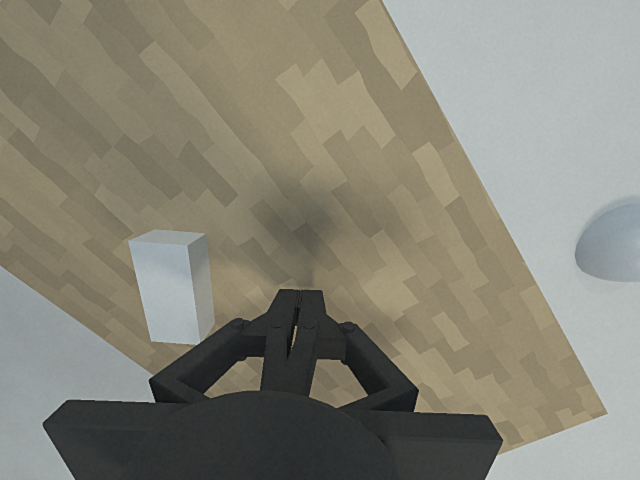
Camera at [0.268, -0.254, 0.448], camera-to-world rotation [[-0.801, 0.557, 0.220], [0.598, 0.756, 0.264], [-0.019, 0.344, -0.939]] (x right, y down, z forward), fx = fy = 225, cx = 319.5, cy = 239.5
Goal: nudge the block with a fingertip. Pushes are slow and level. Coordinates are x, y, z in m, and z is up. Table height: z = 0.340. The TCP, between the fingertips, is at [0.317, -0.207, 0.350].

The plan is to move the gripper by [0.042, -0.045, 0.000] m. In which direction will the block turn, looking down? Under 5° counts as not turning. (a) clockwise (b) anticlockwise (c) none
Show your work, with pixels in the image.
The push goes from [300, 298] to [178, 277].
In the image, it goes mostly left.
The center of mass is at [178, 288].
The push's line passes above the center of mass.
Pushing left, above the center of mass, turns it counterclockwise.
Answer: b
